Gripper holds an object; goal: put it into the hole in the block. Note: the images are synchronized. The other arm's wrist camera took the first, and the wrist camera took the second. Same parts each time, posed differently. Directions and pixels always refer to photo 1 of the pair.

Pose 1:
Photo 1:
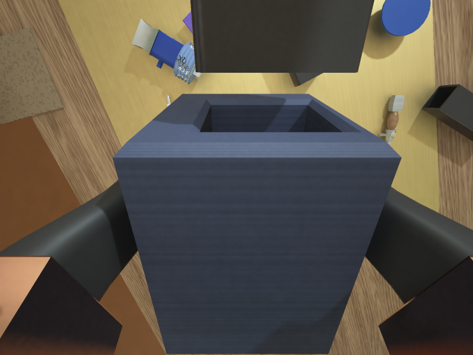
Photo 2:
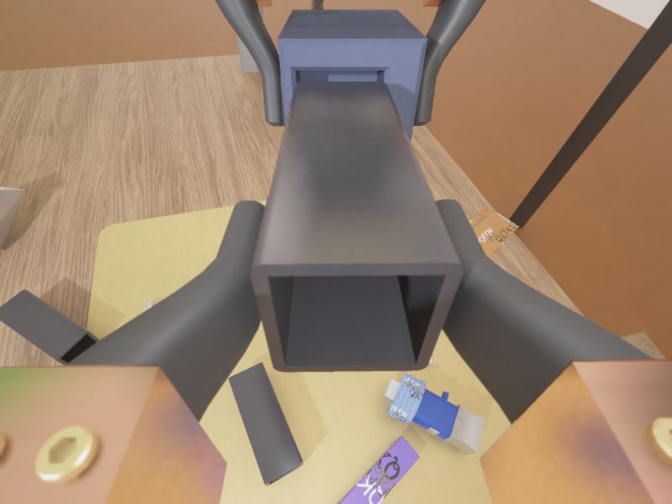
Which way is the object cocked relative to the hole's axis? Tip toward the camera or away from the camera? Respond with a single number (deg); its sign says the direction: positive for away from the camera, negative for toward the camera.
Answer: 0
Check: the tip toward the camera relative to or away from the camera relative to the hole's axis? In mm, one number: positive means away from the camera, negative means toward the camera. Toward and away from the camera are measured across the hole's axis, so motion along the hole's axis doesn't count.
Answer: 0.0
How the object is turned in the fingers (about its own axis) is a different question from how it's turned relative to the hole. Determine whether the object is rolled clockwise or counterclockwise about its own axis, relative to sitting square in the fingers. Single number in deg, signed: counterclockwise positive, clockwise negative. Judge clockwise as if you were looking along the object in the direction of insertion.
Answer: 0
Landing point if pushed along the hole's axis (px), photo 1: [265, 111]

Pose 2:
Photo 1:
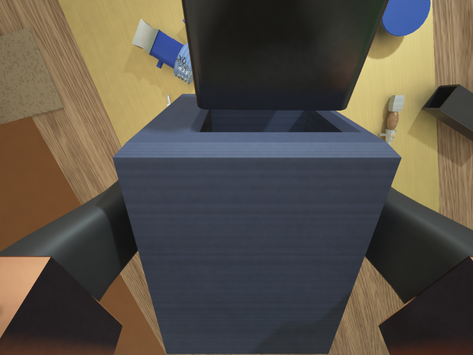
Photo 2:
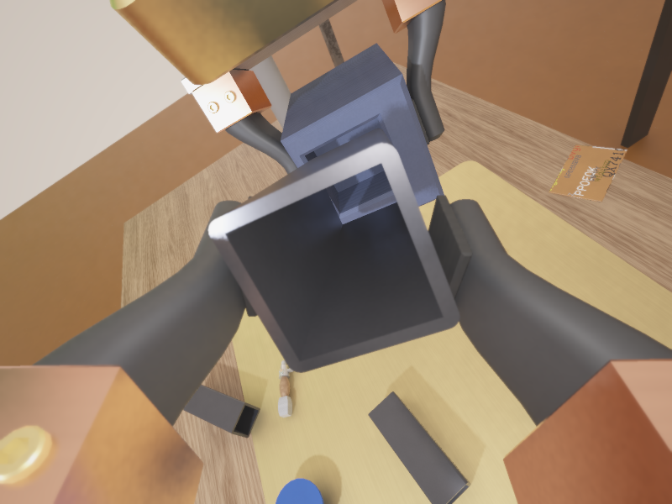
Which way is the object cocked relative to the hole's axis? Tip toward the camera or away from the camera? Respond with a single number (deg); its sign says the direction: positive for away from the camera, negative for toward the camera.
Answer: 20
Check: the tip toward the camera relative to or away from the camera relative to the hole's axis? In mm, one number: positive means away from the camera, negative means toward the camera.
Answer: -0.1
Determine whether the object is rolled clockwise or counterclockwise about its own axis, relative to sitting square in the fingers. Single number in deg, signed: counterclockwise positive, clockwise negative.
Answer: 25
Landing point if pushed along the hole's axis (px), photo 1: [265, 111]

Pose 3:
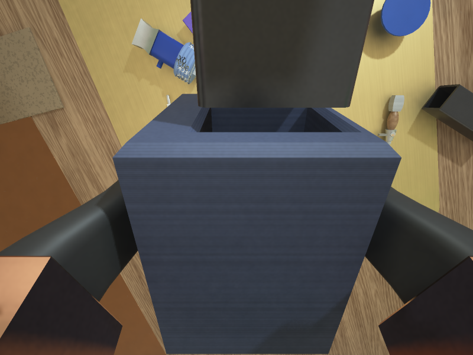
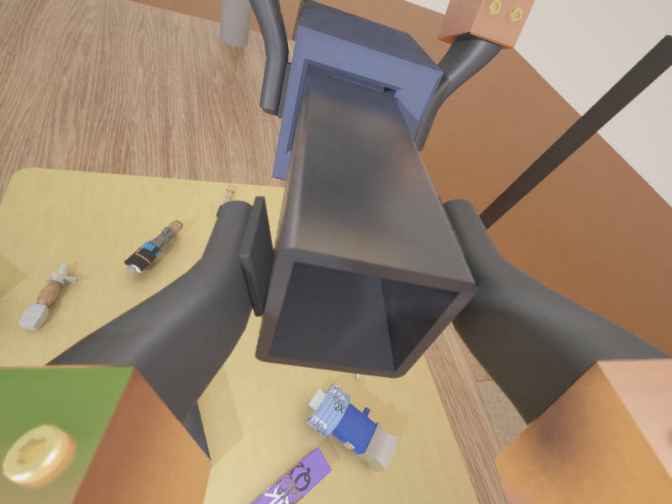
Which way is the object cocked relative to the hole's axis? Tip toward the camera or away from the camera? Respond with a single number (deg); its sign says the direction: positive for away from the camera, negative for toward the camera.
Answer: 0
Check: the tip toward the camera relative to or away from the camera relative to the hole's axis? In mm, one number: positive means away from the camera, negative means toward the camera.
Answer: 0.0
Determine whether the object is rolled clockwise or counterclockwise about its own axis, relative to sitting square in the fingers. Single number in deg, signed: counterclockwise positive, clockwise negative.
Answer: -16
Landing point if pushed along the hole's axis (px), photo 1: [265, 111]
